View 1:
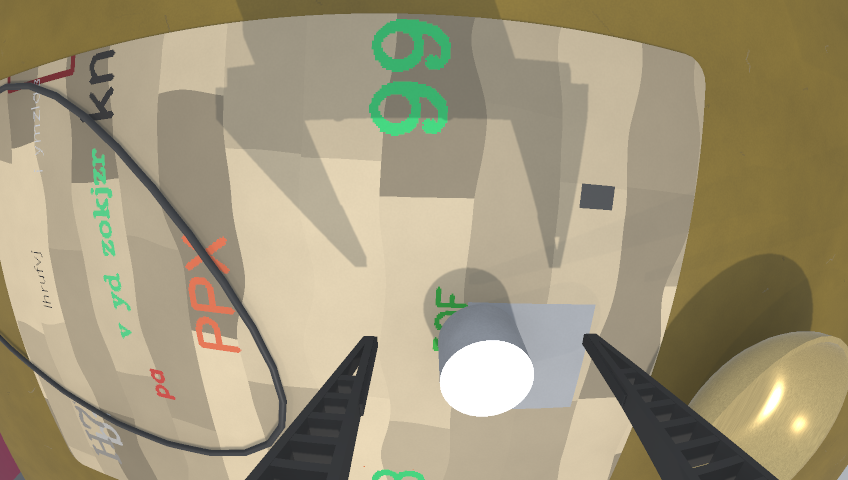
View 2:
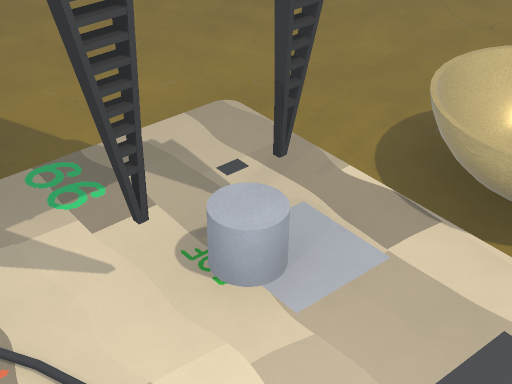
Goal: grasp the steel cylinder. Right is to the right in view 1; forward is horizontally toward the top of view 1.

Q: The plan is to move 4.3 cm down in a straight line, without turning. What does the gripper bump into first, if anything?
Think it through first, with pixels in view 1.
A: Path of the gripper's tip: (483, 342) to (470, 289)
Height above the table: 3.0 cm to -1.3 cm
After 3.1 cm, a finger hits the table at (558, 297).
Answer: The table
